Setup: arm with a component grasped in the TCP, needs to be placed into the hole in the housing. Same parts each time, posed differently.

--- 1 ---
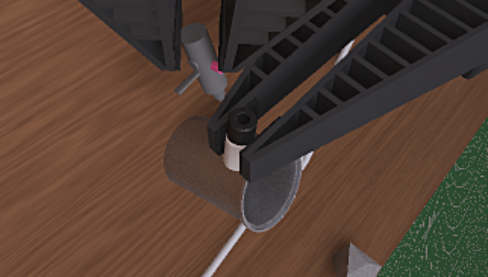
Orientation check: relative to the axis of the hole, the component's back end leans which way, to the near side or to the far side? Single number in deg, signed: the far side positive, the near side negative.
-3

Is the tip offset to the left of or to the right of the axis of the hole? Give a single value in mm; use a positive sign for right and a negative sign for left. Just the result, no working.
-7.6

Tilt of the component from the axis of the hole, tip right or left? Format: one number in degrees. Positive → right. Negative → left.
19
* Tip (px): (221, 98)

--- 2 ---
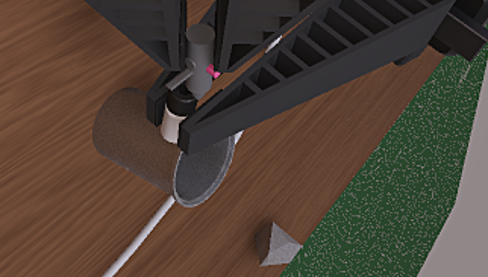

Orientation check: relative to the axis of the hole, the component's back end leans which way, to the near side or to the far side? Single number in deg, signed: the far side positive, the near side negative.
-4

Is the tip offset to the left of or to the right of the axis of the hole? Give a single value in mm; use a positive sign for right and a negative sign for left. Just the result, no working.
4.6

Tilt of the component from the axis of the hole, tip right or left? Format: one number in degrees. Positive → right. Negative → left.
8
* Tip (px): (198, 97)

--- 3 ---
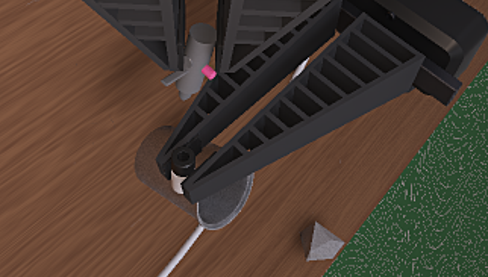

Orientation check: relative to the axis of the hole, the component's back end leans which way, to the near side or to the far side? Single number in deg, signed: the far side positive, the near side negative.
3

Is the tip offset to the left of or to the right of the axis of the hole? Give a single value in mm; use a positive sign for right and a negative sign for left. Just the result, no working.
0.0

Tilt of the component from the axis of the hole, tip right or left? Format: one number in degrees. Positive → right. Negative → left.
-11
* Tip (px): (183, 98)

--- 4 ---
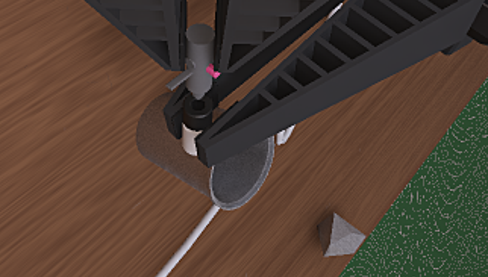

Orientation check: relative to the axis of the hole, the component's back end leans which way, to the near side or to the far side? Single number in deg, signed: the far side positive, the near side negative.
0

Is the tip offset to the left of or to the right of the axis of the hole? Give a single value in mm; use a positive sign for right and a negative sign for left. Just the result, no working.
0.0

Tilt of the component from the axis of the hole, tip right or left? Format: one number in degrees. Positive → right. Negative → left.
0
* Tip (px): (198, 97)

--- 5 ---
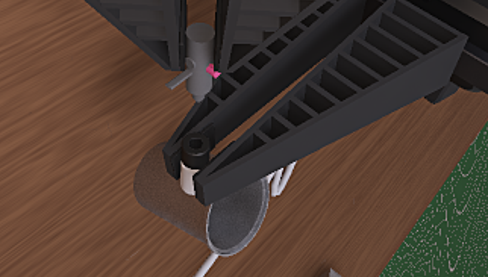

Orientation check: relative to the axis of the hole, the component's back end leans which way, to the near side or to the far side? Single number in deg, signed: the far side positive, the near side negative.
-3

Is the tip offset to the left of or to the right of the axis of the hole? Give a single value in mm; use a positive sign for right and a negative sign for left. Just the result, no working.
0.1

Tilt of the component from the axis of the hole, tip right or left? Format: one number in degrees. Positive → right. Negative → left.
0
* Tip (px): (198, 100)

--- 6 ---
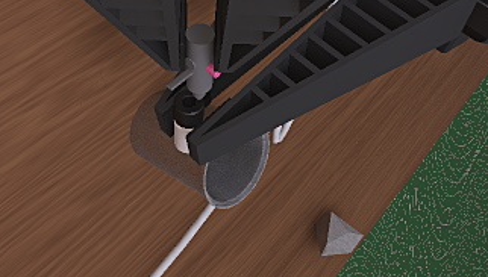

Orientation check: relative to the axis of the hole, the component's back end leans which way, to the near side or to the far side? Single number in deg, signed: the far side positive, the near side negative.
0

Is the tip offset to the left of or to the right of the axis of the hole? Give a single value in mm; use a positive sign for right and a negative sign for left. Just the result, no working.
3.0

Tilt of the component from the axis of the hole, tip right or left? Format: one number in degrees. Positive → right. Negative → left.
1
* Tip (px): (199, 97)

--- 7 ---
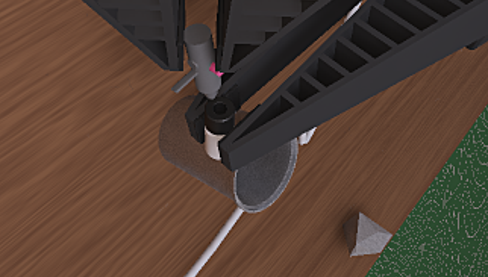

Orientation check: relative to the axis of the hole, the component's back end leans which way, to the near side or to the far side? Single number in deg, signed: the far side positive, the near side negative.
0

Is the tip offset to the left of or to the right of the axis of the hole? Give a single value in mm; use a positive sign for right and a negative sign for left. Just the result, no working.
-2.5

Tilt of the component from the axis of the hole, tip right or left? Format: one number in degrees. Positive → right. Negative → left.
8
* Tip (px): (211, 97)
